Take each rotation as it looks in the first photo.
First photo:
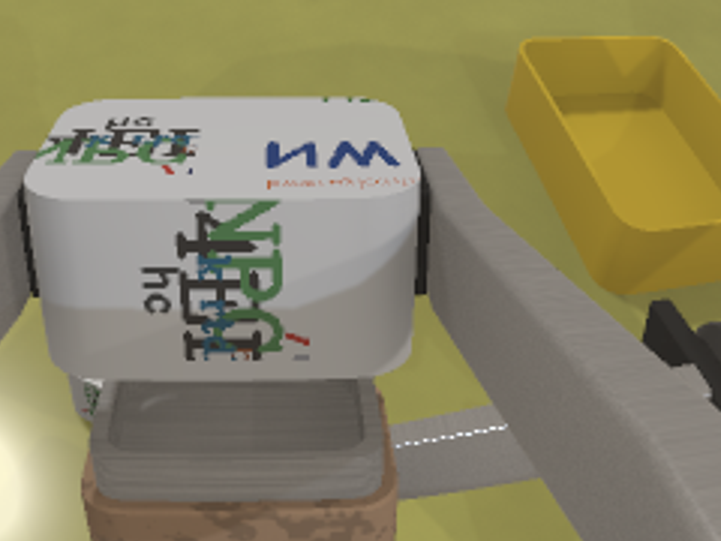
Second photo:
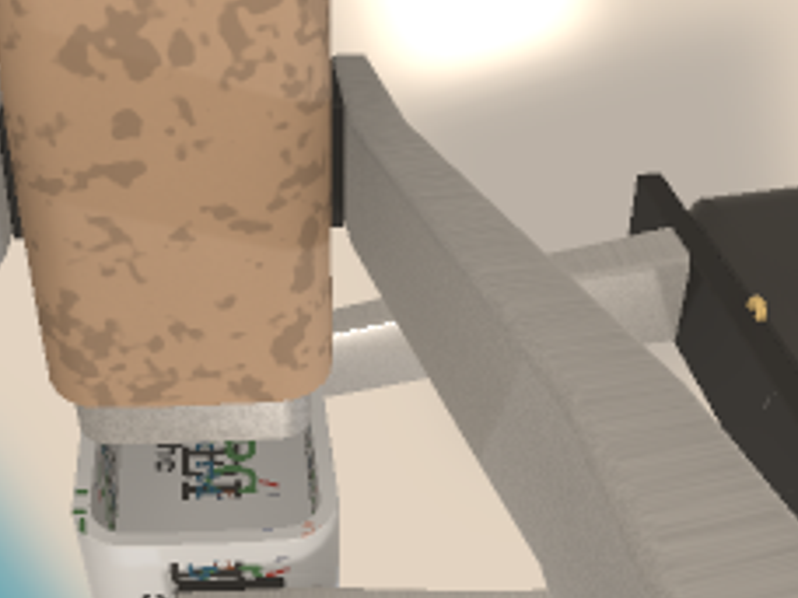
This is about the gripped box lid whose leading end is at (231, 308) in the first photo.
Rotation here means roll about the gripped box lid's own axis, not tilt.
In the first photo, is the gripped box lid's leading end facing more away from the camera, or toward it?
Away
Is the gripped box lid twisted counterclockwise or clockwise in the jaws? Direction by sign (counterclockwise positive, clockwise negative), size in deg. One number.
0
